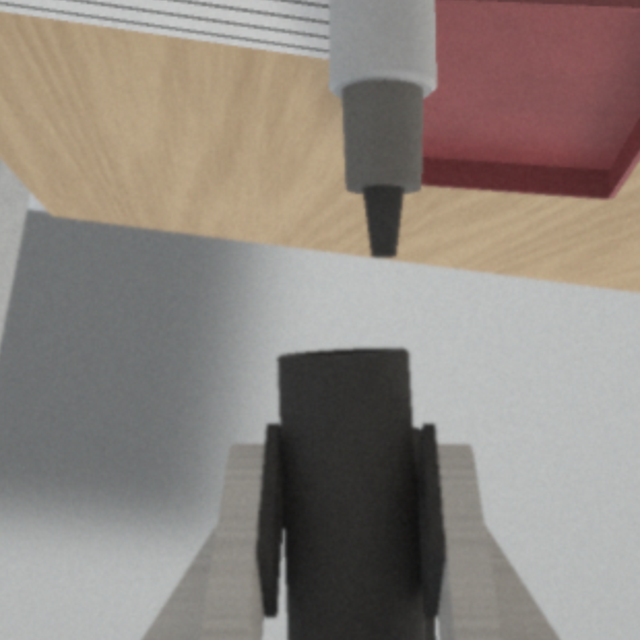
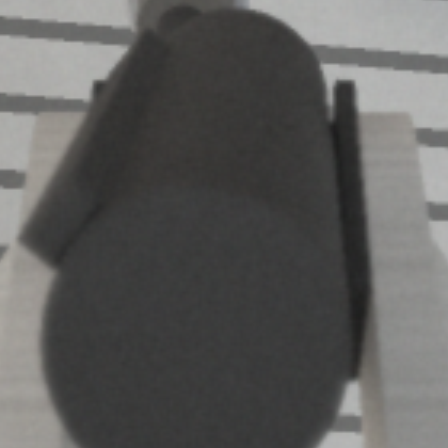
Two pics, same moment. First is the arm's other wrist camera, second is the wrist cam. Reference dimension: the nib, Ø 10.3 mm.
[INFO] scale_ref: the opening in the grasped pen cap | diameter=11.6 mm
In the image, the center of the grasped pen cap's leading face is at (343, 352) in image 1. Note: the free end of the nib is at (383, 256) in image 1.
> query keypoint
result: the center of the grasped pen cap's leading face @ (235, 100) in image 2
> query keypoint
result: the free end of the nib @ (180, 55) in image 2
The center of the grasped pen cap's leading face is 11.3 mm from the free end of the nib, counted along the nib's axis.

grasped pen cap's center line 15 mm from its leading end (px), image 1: (349, 485)
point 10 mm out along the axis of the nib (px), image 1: (384, 341)
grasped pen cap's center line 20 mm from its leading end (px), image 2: (223, 173)
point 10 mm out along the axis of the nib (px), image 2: (176, 90)
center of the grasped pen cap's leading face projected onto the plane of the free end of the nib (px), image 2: (234, 60)
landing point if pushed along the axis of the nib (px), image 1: (343, 256)
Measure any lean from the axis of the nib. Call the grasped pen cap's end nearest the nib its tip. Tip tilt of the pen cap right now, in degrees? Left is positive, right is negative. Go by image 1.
+3°
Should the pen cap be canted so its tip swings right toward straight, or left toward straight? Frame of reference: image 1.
Right
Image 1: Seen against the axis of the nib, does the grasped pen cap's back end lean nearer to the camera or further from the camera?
further
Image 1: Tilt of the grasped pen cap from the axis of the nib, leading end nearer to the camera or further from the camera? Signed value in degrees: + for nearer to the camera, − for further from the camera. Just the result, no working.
4
